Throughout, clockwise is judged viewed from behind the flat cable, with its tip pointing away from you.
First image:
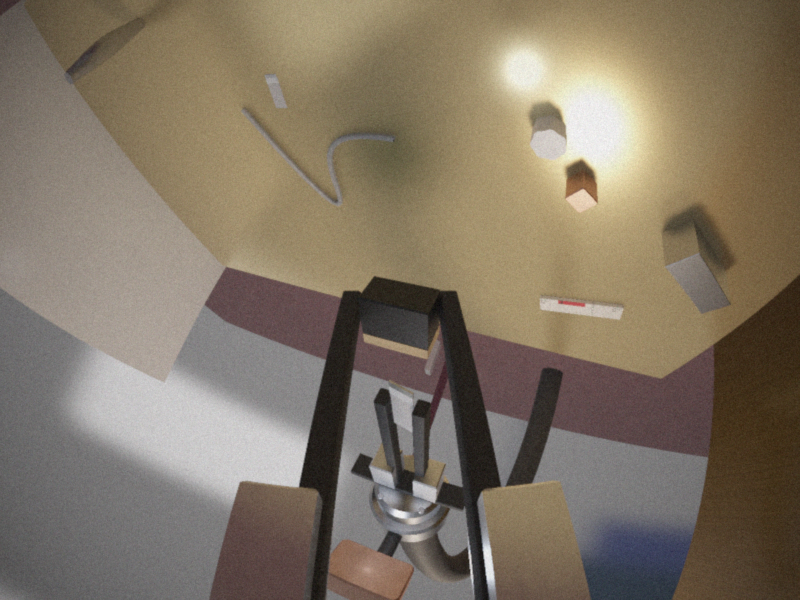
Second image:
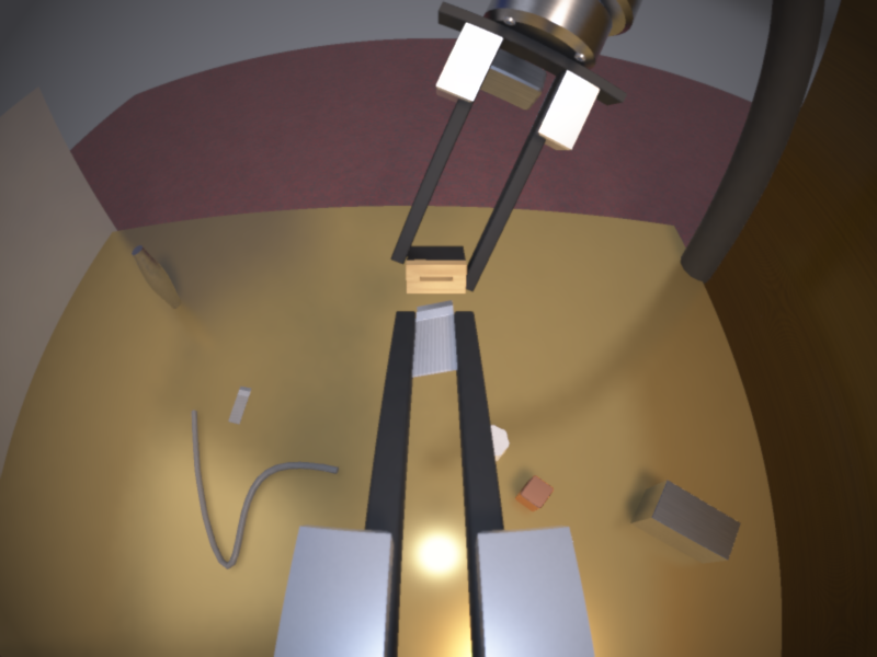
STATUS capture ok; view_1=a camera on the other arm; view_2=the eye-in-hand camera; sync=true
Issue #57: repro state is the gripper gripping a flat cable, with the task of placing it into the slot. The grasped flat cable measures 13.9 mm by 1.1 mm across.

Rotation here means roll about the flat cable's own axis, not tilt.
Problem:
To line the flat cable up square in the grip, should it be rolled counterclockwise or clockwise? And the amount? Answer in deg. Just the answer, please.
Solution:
13° clockwise
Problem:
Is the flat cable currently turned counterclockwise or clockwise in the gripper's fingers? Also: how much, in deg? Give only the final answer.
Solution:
13° counterclockwise
